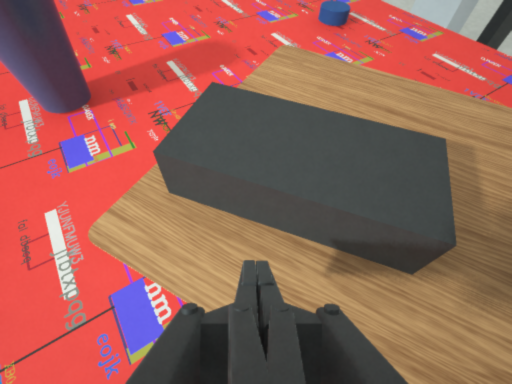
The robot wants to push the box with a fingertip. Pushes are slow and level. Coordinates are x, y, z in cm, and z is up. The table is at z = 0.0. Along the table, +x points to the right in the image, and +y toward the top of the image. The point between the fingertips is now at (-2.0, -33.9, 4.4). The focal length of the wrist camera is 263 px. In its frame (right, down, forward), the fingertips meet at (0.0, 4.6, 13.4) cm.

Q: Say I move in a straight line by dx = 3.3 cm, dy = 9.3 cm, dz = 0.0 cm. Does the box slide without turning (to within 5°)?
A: Yes.

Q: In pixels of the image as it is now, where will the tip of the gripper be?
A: (301, 153)
